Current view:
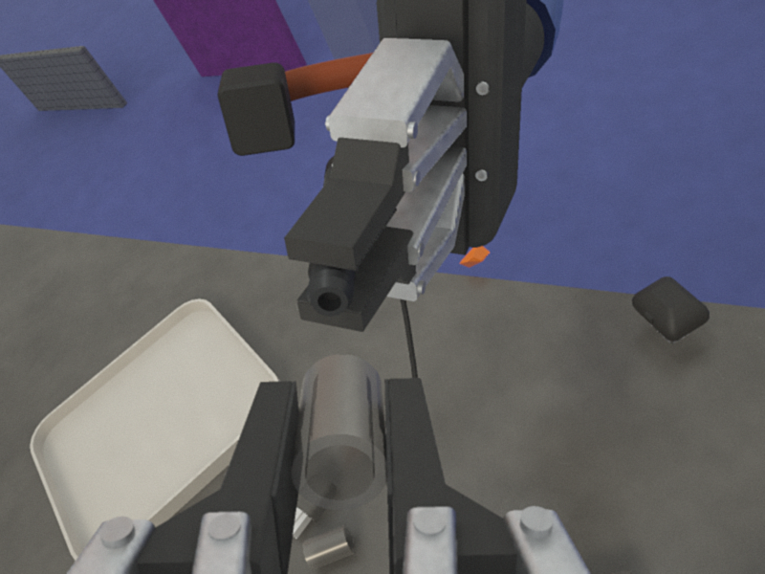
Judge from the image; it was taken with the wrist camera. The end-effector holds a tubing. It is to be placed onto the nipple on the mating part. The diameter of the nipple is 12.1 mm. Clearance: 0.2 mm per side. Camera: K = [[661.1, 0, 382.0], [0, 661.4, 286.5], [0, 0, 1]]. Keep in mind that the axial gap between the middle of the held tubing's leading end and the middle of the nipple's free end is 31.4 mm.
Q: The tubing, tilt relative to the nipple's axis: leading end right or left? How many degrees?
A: 2 degrees left

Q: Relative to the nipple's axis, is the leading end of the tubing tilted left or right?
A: Left

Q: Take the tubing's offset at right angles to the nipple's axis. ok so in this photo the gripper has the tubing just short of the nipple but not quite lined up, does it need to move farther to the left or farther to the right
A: farther to the left

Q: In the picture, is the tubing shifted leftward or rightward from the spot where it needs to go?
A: It's shifted rightward.

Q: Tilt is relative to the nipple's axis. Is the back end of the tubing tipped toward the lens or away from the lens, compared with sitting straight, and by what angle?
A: Toward the lens, 11°

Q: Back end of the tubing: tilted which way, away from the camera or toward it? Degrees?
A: Toward the camera, 11°

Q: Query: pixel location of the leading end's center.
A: (342, 388)

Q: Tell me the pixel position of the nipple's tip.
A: (329, 301)

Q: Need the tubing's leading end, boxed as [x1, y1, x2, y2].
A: [302, 353, 381, 420]

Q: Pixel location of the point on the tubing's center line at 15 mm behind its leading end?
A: (341, 430)

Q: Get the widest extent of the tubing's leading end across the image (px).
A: 80

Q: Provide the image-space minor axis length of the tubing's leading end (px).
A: 67

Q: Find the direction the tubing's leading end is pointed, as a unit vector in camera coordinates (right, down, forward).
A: [-0.04, -0.42, 0.91]

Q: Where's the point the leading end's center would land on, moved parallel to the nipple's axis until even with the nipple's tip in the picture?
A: (349, 301)
